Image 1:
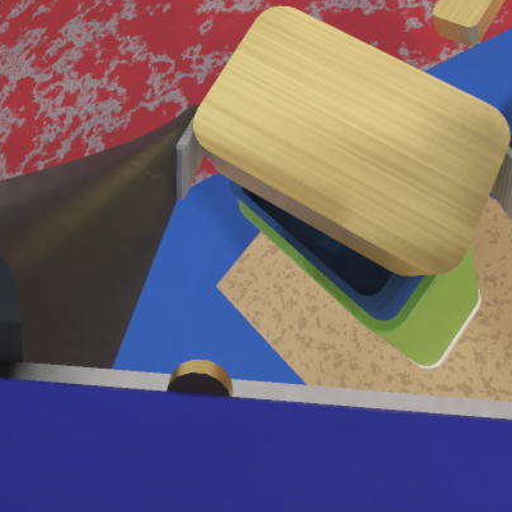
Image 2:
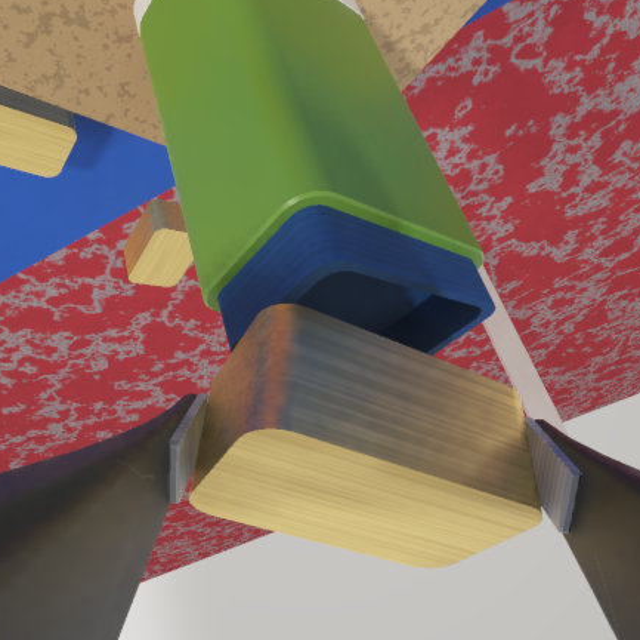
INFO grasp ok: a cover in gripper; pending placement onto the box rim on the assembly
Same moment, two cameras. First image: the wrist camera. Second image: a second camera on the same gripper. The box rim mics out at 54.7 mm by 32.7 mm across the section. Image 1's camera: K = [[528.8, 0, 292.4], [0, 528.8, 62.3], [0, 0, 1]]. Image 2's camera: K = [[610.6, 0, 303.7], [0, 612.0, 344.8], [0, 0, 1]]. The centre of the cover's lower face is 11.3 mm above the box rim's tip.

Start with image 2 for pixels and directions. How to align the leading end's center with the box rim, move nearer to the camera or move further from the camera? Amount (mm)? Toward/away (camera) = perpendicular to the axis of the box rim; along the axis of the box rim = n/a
Nearer, 4 mm
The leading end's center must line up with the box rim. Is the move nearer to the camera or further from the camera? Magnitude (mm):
Nearer, 4 mm
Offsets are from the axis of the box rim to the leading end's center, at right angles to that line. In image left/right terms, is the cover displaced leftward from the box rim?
Yes
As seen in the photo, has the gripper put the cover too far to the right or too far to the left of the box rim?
It has put it too far to the left.
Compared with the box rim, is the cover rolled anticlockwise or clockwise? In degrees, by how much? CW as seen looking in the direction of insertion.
Anticlockwise, 11.8°
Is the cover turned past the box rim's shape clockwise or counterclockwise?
counterclockwise
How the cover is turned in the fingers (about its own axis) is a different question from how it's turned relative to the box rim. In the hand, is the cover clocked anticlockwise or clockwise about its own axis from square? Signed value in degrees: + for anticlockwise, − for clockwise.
-24.7
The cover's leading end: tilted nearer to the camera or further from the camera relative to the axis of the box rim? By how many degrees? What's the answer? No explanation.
Further, 16.0°
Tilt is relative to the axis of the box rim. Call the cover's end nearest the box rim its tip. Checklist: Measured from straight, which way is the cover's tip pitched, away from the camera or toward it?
The tip is pitched 16.0° away from the camera.
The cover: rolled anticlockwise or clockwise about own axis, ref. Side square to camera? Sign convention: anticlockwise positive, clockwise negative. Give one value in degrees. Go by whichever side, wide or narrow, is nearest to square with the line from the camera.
-30.8
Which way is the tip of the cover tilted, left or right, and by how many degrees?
Right, 15.8 degrees
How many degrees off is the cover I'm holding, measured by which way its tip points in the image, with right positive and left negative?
15.8°
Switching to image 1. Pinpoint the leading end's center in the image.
(339, 155)
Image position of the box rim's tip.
(331, 193)
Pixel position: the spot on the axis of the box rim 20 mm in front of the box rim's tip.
(309, 163)
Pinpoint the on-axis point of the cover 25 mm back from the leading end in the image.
(351, 127)
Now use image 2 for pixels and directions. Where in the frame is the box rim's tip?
(371, 330)
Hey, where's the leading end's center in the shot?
(363, 394)
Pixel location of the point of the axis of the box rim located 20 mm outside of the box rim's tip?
(404, 417)
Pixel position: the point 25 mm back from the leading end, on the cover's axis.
(363, 508)
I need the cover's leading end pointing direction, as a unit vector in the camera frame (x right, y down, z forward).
[0.07, -0.78, 0.63]
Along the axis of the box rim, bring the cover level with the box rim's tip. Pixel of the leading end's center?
(347, 347)
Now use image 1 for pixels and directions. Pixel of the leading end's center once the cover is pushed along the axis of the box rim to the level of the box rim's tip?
(350, 172)
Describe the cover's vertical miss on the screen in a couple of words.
Too far up
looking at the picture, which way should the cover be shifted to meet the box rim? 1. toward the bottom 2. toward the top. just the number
1
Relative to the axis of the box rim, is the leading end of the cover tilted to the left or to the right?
Left
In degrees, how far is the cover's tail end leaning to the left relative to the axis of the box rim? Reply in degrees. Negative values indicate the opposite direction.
-18.5
